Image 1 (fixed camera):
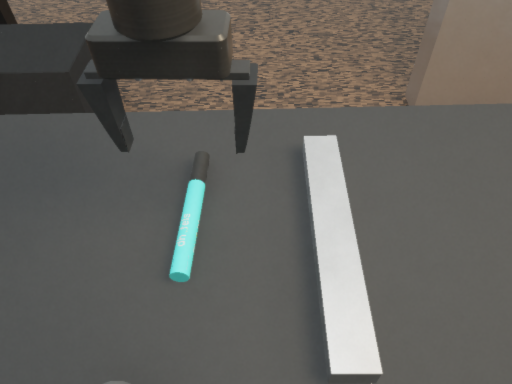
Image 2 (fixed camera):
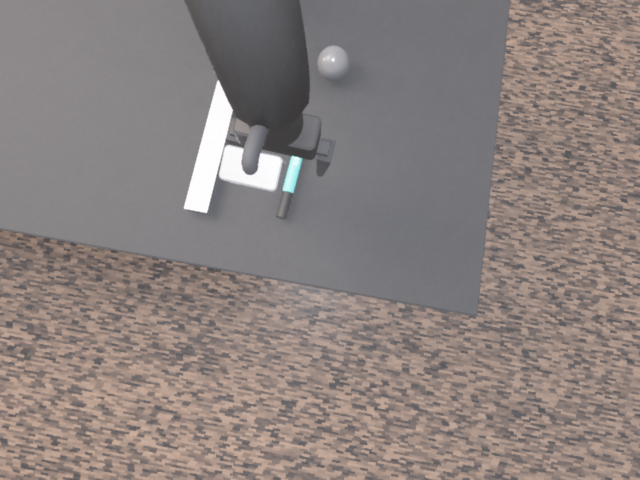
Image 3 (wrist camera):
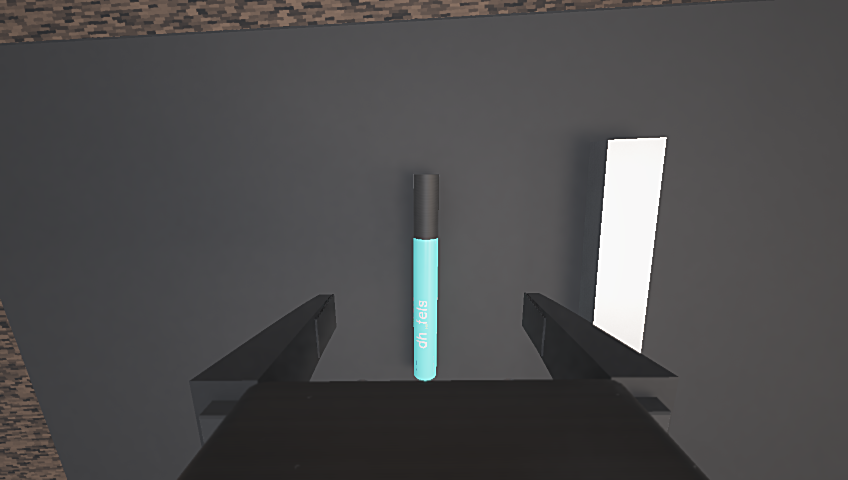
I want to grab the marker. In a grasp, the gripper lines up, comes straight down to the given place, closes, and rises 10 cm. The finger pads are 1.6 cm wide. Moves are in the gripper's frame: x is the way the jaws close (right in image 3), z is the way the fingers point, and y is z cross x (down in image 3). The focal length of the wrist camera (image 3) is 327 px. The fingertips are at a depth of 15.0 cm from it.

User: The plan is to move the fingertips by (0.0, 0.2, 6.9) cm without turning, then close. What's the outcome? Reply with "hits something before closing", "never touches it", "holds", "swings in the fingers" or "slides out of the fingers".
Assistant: holds
